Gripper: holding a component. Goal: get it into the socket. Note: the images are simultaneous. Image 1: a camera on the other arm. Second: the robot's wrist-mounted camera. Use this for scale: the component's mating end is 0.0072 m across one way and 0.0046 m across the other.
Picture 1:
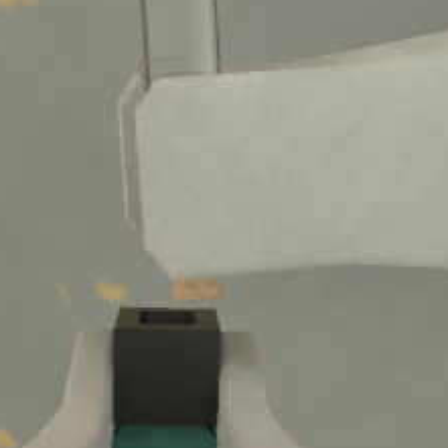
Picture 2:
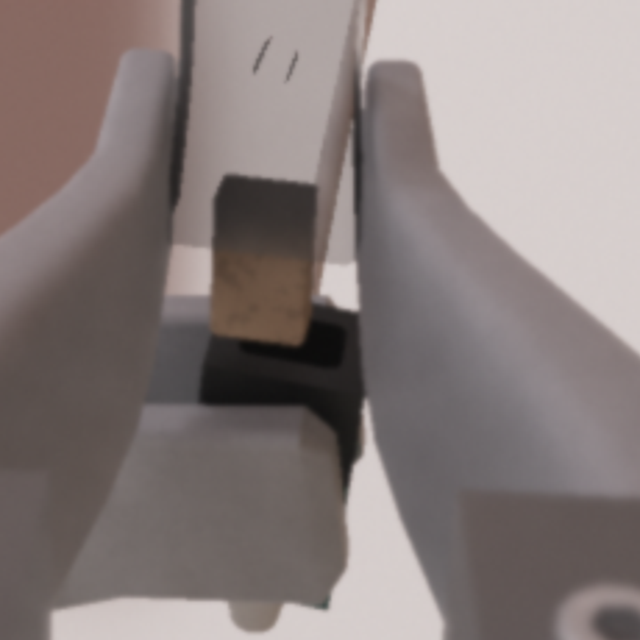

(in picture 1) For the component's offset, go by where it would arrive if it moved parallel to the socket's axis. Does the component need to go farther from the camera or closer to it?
Farther from the camera, by 2.4 mm.

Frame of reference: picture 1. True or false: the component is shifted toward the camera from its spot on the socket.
True

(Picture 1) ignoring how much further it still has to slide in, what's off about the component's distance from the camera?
it's too close

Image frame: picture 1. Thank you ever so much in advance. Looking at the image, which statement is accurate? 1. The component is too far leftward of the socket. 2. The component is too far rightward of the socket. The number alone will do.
2

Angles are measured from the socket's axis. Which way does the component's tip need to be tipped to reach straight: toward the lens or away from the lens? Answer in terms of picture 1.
Toward the lens, by 5°.

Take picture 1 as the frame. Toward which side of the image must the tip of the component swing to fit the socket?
Left

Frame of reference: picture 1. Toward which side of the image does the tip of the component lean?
Right

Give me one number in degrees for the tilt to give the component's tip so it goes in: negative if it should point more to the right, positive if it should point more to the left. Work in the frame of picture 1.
+5°
